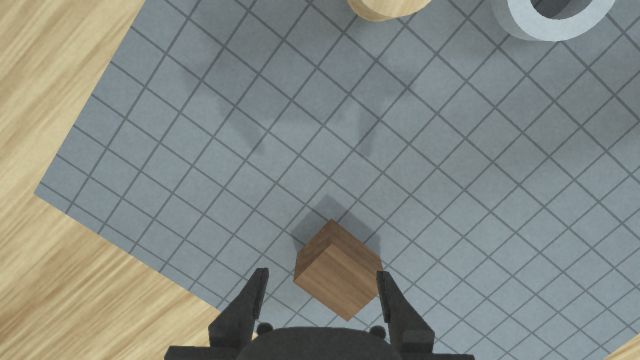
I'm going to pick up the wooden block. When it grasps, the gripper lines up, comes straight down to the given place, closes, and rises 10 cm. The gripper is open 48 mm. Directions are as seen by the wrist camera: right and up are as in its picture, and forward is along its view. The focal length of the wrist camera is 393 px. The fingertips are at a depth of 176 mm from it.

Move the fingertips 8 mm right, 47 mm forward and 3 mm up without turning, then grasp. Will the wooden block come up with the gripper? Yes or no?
No

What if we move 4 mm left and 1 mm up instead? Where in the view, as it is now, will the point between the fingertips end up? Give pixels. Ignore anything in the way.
(314, 270)

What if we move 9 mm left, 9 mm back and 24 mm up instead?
(302, 222)

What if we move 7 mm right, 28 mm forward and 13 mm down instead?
(336, 284)

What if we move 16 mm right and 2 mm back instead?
(358, 274)

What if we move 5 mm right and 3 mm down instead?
(334, 279)

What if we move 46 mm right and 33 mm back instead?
(449, 294)

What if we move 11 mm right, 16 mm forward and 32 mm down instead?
(344, 331)

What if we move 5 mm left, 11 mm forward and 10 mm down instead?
(312, 288)
